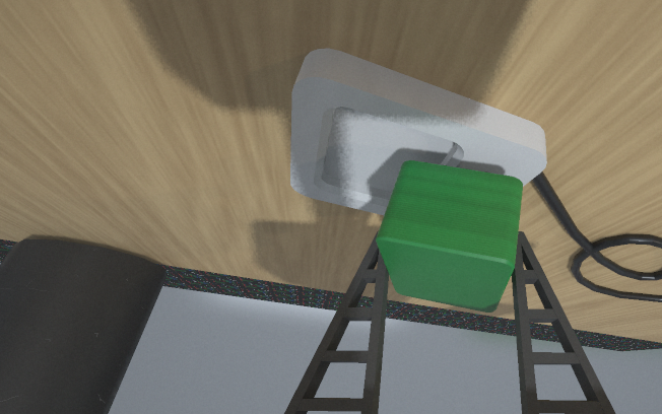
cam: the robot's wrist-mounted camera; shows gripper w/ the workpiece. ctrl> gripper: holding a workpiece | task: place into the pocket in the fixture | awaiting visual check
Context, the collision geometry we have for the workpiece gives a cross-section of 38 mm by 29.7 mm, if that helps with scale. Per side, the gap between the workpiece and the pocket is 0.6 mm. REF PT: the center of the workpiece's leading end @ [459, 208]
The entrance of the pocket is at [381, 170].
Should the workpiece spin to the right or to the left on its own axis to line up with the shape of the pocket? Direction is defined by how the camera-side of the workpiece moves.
Right
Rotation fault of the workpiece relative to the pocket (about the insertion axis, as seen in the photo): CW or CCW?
CCW
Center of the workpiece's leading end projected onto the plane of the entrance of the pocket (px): [461, 186]
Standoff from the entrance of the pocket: 7.1 mm
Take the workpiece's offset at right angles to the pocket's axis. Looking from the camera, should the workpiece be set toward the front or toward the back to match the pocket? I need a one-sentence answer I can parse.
It should be set toward the front.
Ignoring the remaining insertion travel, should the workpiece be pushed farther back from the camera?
No.
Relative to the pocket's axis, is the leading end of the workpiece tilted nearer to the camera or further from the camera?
Further
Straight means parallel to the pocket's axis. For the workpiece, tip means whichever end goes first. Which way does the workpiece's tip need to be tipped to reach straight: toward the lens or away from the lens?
Toward the lens, by 3°.
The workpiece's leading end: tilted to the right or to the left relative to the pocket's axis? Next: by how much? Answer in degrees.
Right, 7 deg
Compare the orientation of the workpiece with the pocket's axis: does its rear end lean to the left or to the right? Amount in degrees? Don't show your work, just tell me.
Left, 7 deg
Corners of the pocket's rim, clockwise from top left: [332, 108], [461, 149], [413, 211], [318, 187]
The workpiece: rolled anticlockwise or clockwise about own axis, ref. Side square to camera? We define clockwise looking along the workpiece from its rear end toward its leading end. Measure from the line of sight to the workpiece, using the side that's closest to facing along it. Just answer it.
Anticlockwise
